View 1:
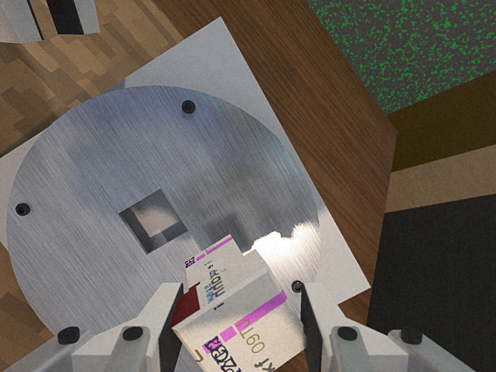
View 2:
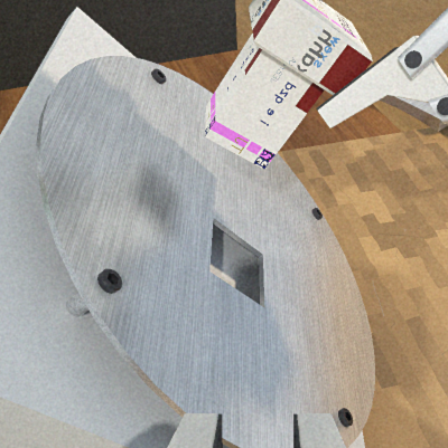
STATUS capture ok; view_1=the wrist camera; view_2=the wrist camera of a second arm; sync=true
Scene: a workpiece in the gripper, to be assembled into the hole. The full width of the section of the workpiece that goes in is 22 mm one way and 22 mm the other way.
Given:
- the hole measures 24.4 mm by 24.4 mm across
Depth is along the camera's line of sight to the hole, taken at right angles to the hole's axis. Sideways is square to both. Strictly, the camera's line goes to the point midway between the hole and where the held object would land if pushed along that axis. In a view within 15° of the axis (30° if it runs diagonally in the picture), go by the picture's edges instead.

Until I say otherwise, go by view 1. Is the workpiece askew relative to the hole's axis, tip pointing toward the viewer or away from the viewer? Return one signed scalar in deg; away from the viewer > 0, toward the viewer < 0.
+8.3

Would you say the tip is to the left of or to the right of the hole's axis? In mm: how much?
right, 36.4 mm

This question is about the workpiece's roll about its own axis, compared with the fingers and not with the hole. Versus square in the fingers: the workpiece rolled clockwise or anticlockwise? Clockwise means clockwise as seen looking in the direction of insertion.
anticlockwise

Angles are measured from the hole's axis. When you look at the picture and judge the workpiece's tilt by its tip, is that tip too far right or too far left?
The tip is too far left.
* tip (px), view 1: (220, 267)
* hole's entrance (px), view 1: (153, 222)
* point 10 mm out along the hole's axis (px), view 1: (146, 229)
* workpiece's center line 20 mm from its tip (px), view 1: (229, 290)
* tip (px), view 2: (234, 136)
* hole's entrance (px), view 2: (238, 262)
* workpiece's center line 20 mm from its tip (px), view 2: (268, 88)
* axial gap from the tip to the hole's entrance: 19.2 mm
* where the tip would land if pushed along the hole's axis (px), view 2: (194, 169)
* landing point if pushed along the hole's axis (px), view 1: (224, 250)

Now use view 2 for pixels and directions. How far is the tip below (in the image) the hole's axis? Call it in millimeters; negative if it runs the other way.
-33.7

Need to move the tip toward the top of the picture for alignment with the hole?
no
